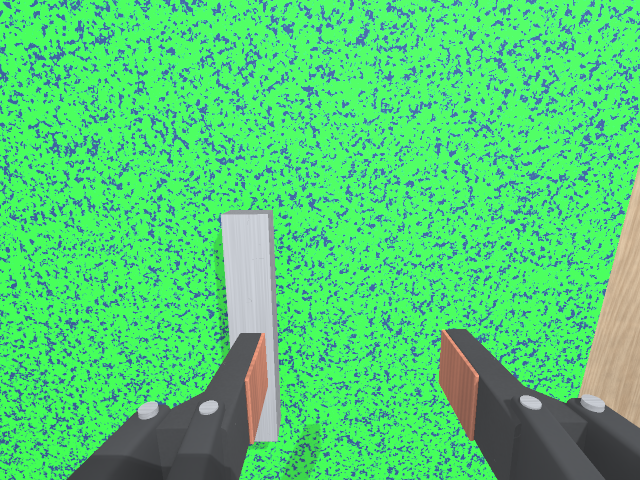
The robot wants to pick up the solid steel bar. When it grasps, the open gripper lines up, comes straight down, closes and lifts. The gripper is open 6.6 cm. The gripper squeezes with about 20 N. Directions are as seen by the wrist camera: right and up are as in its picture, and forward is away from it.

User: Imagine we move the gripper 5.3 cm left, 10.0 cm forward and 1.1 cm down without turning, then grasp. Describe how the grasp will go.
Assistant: It's held firmly, and lifts cleanly.

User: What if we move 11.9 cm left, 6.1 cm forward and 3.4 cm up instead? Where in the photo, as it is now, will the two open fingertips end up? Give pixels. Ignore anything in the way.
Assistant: [71, 261] and [188, 259]

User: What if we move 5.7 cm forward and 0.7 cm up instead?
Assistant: [282, 311] and [403, 309]
